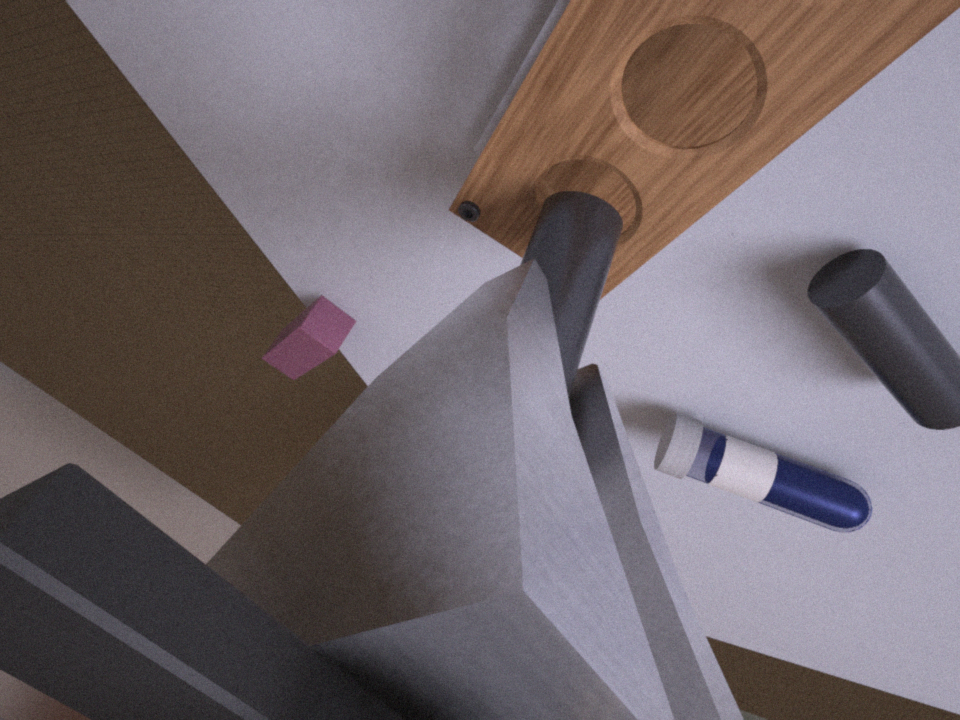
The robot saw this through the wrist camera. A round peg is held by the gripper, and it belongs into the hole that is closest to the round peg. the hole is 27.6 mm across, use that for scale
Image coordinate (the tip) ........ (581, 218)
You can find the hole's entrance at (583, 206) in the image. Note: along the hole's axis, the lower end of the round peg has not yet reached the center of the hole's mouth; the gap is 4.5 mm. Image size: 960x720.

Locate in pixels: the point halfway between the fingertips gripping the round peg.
(548, 330)
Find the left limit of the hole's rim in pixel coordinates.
(535, 186)
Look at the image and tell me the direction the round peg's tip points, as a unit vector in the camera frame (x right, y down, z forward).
[0.33, -0.89, 0.31]
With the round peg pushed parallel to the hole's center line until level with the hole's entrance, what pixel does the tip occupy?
(586, 207)
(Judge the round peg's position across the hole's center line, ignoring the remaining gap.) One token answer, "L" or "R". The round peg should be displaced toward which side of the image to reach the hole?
L
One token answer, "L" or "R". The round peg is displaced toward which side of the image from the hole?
R
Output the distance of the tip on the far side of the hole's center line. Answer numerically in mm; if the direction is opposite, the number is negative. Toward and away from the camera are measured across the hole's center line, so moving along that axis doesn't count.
-0.2
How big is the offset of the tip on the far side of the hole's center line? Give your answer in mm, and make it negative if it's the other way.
-0.2
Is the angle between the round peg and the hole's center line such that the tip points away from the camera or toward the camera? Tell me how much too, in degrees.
Toward, 13°
